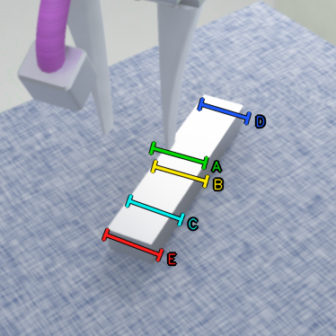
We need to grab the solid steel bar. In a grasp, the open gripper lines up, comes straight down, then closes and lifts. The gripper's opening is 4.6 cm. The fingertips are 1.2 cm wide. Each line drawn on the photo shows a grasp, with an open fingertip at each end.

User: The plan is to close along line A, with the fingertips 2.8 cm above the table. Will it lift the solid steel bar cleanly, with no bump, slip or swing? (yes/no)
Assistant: no
